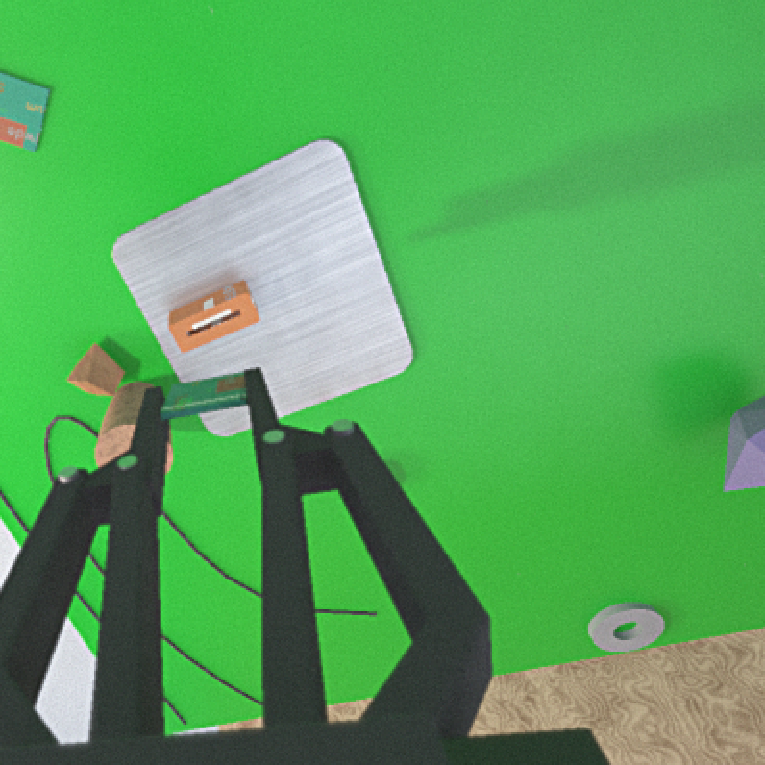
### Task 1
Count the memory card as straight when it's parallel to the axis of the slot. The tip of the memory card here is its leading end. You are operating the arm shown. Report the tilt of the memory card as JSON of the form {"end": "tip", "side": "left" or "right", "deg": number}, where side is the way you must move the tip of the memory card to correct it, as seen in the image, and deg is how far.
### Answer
{"end": "tip", "side": "left", "deg": 4.1}

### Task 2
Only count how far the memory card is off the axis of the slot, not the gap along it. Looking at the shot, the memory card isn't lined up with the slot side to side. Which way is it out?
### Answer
Left

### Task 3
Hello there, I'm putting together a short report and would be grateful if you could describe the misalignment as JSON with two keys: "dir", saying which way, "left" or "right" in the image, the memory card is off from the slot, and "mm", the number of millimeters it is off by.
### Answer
{"dir": "left", "mm": 3.6}

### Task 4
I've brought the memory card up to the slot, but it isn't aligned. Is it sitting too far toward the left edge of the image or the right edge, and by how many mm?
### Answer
The left edge, 3.6 mm

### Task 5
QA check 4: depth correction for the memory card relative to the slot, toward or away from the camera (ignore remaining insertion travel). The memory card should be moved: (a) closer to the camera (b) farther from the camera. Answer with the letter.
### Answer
b

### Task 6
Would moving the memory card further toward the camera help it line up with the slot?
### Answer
No

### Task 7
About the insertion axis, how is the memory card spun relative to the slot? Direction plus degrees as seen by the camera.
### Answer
CW 12.0°

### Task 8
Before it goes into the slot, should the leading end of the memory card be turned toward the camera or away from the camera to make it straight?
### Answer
toward

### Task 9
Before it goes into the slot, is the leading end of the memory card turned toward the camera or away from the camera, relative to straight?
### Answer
away

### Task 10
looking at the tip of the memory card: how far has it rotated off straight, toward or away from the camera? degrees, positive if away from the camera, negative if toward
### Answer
+17.4°
